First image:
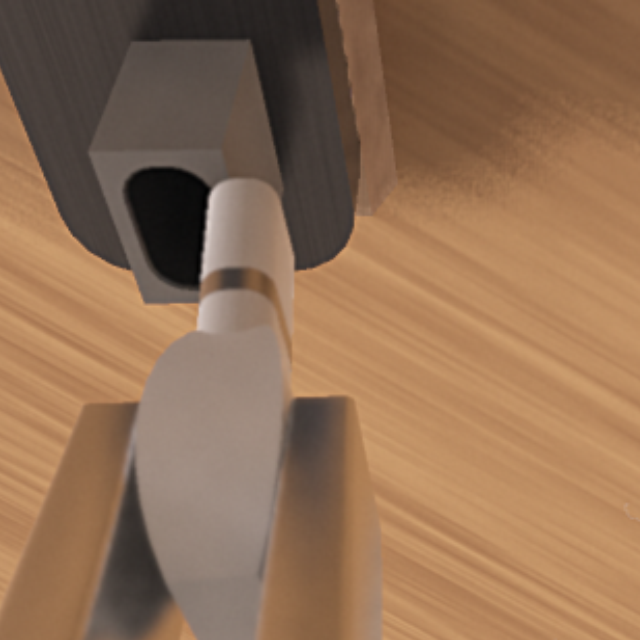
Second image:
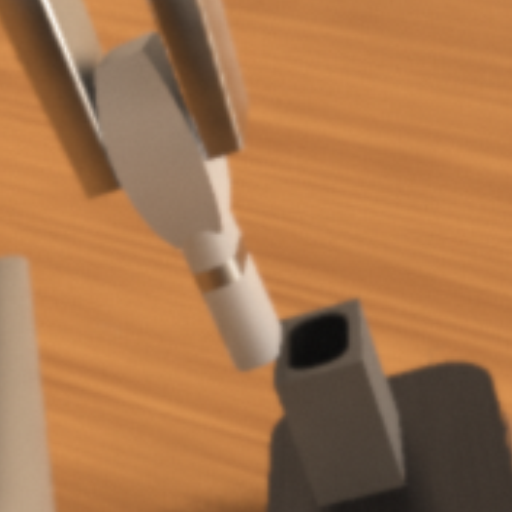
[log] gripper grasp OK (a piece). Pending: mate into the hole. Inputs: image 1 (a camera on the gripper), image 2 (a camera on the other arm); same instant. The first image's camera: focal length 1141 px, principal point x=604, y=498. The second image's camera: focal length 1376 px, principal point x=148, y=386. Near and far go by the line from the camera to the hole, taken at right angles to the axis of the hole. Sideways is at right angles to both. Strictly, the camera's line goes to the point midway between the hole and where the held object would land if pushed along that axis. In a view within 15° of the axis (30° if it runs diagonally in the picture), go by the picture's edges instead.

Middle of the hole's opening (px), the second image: x=317, y=339
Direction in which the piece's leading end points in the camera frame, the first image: [-0.14, -0.81, 0.58]
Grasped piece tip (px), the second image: x=259, y=349
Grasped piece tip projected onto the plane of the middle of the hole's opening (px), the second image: x=263, y=360

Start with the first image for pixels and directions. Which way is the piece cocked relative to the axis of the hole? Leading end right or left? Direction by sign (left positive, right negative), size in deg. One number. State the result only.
+6

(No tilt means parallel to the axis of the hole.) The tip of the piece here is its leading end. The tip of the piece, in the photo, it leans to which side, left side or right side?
left

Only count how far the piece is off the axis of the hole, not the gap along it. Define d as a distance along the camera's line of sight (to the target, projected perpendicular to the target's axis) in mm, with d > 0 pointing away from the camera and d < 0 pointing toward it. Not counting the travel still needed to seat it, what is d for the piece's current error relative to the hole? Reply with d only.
-3.7

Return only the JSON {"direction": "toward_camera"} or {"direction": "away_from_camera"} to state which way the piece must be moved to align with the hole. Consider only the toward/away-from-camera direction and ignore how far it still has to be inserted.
{"direction": "away_from_camera"}
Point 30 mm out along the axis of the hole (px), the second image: x=231, y=97
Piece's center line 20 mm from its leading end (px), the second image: x=188, y=192
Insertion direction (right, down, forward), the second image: [0.35, 0.83, 0.44]

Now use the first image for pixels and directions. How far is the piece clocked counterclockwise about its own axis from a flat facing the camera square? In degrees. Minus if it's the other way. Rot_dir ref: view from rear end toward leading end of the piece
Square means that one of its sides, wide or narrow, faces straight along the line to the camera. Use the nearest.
+15
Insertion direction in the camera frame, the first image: [-0.07, -0.76, 0.64]
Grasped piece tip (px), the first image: x=253, y=228

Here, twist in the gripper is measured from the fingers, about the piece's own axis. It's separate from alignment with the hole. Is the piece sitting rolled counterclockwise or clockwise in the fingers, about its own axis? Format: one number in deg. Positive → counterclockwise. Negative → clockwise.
0
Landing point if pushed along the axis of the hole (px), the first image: x=256, y=217
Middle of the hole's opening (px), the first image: x=180, y=231

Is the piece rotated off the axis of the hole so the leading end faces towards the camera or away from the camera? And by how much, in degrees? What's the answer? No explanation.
2 degrees towards

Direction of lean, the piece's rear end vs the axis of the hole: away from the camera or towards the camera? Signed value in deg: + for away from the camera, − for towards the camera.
+2
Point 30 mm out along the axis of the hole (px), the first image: x=102, y=510
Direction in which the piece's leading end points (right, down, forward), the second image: [0.41, 0.84, 0.35]

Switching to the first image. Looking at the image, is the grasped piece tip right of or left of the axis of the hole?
Right

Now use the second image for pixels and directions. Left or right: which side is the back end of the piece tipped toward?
Left
